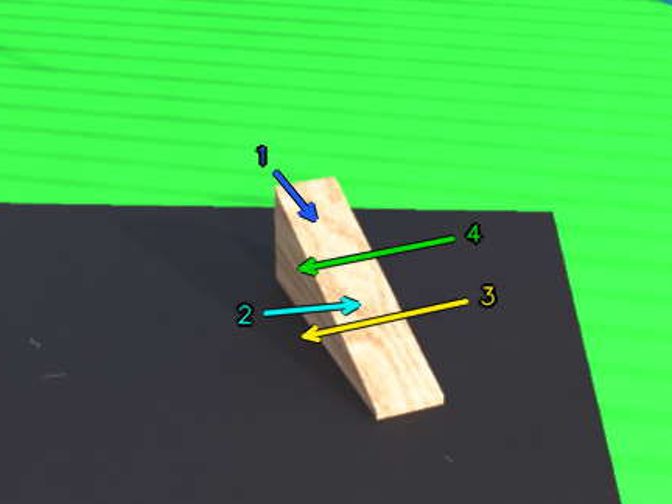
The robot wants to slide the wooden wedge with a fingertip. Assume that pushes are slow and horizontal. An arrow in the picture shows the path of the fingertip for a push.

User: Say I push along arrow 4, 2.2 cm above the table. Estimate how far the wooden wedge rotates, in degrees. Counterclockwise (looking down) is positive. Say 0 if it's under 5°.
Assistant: 33
